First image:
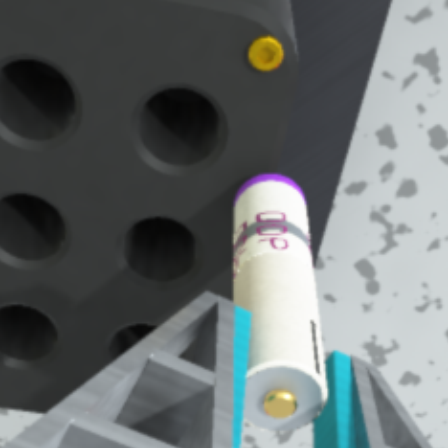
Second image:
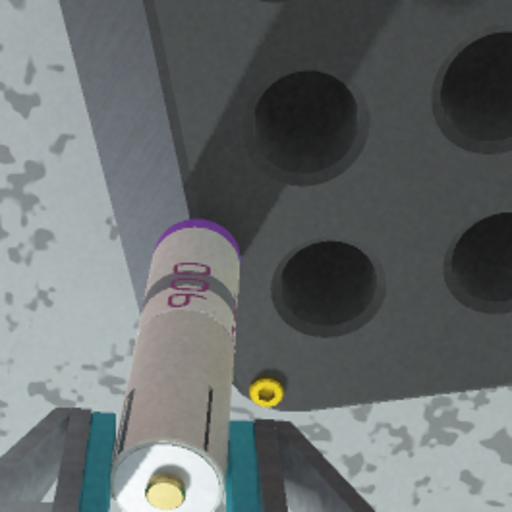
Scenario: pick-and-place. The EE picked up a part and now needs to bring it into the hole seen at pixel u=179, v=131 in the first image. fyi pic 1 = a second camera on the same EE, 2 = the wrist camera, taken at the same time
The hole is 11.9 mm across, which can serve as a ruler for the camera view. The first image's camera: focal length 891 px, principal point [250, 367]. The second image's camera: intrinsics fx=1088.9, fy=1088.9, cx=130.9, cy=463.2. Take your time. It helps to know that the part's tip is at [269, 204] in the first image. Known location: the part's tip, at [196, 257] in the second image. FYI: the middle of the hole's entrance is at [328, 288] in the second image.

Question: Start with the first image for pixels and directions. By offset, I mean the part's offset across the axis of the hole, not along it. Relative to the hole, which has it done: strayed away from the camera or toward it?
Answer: away

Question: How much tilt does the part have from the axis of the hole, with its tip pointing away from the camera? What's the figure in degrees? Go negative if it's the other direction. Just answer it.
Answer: 0

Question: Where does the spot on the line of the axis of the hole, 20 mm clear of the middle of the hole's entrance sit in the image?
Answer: [170, 199]

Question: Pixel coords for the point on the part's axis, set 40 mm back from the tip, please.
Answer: [278, 376]

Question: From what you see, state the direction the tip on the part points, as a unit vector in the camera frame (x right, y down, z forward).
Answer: [-0.01, -0.63, 0.78]

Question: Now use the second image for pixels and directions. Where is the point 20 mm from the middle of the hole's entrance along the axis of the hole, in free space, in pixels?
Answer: [334, 378]

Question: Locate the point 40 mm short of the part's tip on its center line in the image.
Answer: [169, 460]

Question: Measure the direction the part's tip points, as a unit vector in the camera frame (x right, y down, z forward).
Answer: [0.11, -0.61, 0.78]

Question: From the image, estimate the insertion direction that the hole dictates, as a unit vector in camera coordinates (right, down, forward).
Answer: [0.11, -0.61, 0.78]

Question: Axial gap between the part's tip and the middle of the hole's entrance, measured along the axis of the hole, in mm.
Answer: 2.1 mm

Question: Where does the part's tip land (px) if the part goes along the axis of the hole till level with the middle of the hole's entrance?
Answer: [197, 249]

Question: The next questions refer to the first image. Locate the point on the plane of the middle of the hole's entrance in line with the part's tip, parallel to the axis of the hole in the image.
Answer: [269, 198]

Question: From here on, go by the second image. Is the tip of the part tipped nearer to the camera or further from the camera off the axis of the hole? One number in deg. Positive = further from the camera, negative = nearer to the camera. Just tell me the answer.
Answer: 0
